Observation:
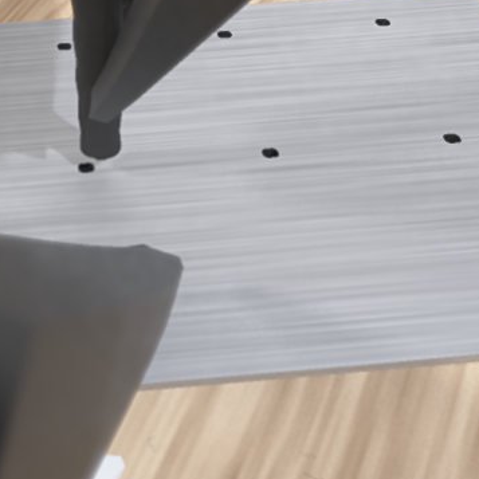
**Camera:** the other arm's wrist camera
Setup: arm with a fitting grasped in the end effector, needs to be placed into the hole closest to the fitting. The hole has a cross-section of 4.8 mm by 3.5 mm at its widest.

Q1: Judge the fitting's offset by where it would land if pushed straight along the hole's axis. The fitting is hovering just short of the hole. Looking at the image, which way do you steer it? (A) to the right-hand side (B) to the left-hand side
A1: B
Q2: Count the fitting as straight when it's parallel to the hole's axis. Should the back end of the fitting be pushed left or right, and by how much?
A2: Right, 5°
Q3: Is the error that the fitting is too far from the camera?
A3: Yes
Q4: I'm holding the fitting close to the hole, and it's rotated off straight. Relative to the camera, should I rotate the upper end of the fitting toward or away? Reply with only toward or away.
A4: away
